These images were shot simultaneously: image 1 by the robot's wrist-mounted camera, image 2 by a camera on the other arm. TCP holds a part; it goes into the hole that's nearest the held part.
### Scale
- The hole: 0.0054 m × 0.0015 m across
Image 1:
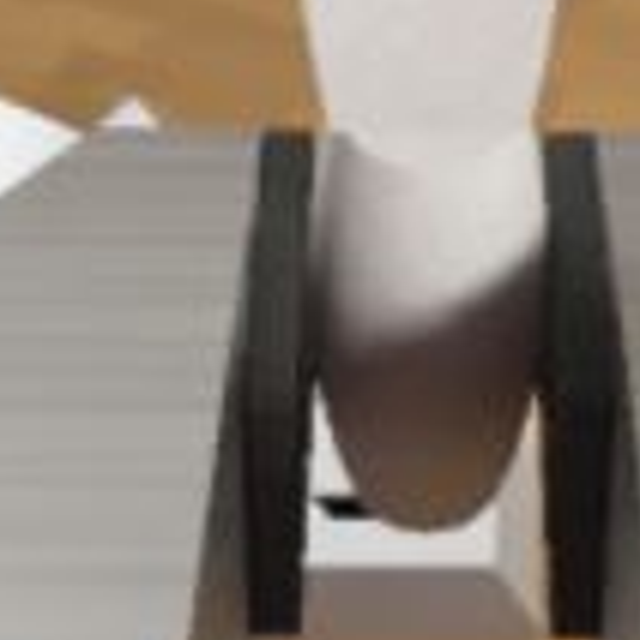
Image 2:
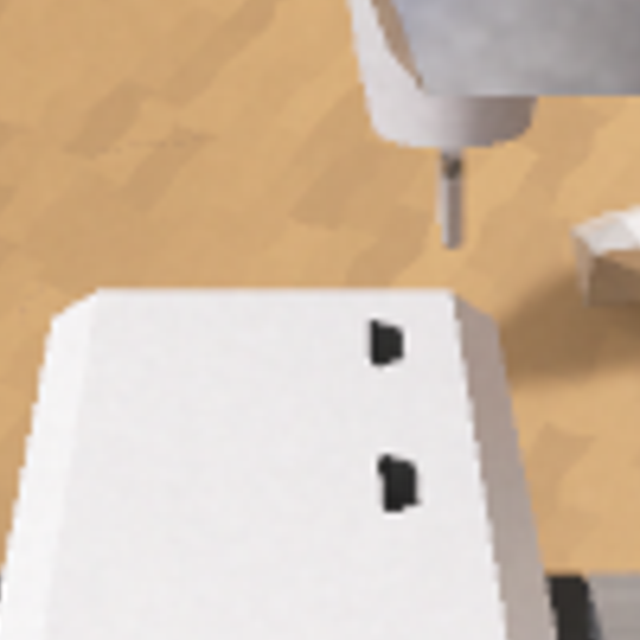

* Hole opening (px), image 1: (368, 506)
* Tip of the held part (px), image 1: (426, 521)
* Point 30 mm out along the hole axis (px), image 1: (362, 163)
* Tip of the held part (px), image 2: (451, 232)
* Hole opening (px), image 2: (385, 343)
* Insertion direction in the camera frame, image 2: [0.00, 0.91, 0.41]
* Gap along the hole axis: 4.1 mm
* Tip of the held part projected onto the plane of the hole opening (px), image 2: (449, 319)
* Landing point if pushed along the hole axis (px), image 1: (425, 560)
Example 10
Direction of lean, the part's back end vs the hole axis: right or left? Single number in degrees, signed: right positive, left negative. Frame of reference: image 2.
-1
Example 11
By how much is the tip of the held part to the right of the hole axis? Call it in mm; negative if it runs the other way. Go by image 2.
2.8
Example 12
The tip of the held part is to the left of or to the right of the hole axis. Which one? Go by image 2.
Right
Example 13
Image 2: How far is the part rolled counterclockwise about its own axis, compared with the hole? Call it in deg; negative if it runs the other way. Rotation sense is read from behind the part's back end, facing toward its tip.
0
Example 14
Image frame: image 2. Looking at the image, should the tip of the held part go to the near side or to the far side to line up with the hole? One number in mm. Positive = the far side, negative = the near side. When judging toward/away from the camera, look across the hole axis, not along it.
-3.0
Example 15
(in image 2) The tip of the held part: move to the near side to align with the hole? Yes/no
Yes
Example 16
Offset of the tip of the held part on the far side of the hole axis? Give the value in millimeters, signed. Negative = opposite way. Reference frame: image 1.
-3.0
